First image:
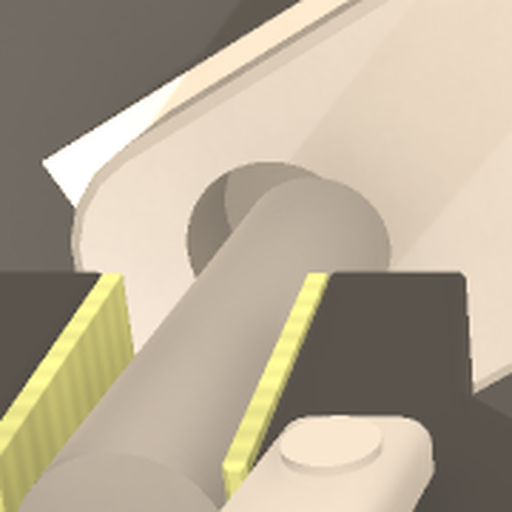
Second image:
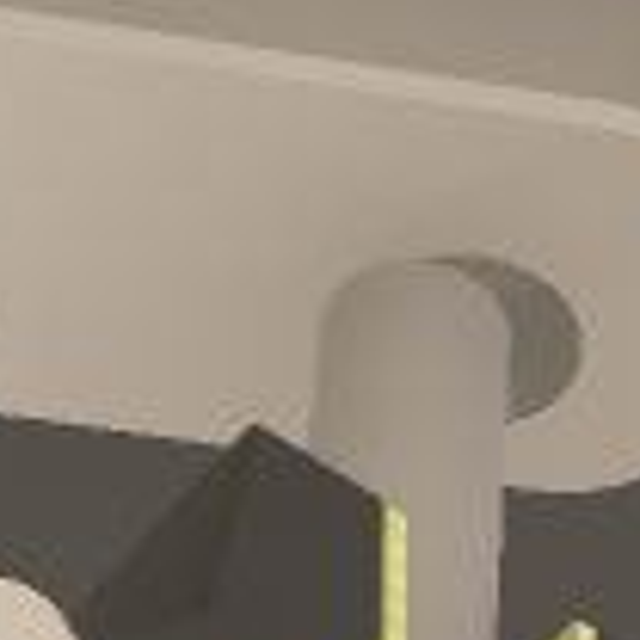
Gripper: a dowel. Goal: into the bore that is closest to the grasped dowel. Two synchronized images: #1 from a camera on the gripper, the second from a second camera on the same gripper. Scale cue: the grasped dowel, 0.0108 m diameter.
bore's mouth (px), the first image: [275, 247]
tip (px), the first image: [317, 247]
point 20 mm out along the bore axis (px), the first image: [206, 340]
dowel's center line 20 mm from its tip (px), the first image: [251, 351]
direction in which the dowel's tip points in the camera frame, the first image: [0.01, -0.35, 0.94]
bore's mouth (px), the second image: [468, 343]
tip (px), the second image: [414, 336]
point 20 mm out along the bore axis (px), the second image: [443, 601]
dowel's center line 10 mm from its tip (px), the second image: [405, 459]
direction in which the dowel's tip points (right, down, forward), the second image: [0.03, -0.78, 0.63]
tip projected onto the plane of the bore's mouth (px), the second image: [416, 318]
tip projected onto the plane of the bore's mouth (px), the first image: [321, 242]
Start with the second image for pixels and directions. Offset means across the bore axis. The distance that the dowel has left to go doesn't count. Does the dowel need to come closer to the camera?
No.
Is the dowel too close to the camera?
Yes.
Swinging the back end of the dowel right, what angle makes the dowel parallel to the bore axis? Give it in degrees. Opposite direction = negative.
-1
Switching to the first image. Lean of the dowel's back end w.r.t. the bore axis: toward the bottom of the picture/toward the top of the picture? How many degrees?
2° down
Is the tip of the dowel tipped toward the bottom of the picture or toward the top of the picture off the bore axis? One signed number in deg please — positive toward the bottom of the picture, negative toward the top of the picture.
-2
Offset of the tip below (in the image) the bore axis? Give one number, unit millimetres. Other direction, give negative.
-0.5
